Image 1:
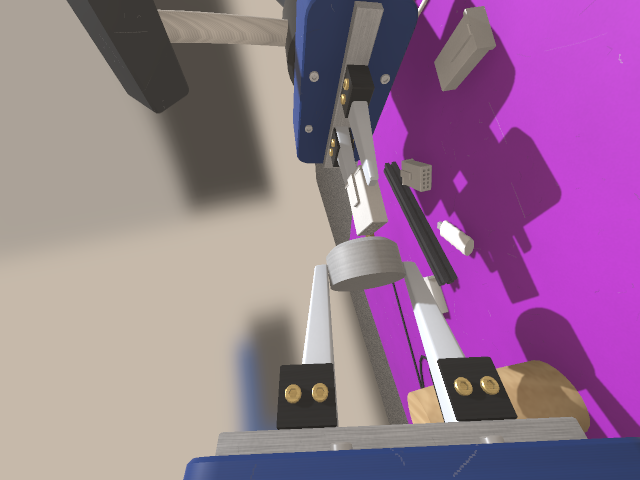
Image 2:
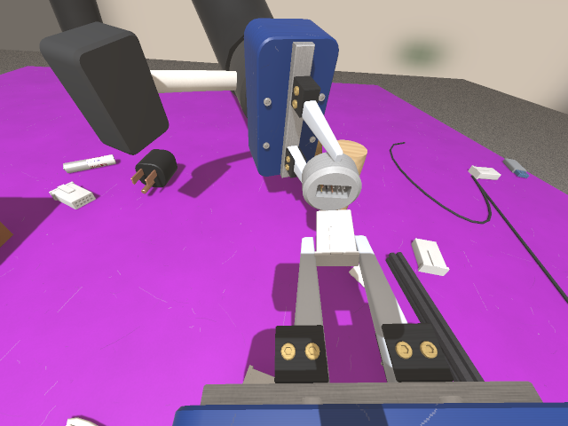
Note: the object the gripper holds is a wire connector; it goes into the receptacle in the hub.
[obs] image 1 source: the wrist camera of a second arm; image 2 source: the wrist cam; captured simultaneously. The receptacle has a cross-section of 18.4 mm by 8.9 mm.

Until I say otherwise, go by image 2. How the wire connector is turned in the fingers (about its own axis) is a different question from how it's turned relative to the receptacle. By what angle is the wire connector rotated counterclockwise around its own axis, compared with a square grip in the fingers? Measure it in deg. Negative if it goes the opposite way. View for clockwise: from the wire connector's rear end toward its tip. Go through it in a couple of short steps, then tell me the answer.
Across its tip, its midline runs from [316, 216] to [350, 214]
Square in the fingers, that would run from [316, 214] to [350, 216]
So it's rolled about 7° counterclockwise
Answer: 7
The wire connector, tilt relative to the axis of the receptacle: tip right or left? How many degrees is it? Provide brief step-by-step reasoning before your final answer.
Tip at [333, 215]
20 mm back along its center line: [335, 244]
If it were straight, that would be at [338, 245]
The difference has a component of 2.9 px left
At about 2.1 px/mm, that's 2.9 / 2.1 = 1.4 mm
Its rear end leans asin(1.4 / 20) = 4° that way, so its tip points right
Answer: right, 4 degrees
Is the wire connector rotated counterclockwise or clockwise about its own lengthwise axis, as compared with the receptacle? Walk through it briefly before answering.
Across its tip, its midline runs from [316, 216] to [350, 214]
Matched to the receptacle, that would run from [317, 213] to [350, 217]
So it's rolled about 12° counterclockwise
Answer: counterclockwise
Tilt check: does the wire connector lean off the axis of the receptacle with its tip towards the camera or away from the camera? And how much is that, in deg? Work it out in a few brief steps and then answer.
If it were straight, the wire connector would be seen about 48° from end-on
It's seen about 45° from end-on
Its rear end leans 48 - 45 = 3° towards the camera, so its tip points away from the camera
Answer: away, 3 degrees
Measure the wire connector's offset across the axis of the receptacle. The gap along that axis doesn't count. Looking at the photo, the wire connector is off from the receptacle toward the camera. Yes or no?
No
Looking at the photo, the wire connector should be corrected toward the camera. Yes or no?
Yes
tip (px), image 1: [371, 229]
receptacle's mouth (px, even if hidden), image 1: [357, 249]
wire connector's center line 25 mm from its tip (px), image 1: [361, 183]
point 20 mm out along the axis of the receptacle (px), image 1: [349, 210]
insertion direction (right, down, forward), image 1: [0.14, 0.92, -0.37]
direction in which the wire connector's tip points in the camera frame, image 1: [0.16, 0.94, -0.29]
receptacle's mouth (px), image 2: [333, 191]
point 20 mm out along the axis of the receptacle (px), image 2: [338, 219]
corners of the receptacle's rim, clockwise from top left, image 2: [317, 184], [352, 186], [347, 198], [315, 196]
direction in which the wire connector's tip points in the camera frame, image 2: [0.10, -0.70, 0.71]
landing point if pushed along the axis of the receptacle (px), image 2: [331, 203]
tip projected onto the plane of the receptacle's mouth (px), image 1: [376, 247]
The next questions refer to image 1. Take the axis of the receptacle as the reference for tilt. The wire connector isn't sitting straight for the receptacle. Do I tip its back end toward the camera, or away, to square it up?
Away
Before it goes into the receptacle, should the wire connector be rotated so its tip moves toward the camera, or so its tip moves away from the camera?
It should be rotated so its tip moves toward the camera.
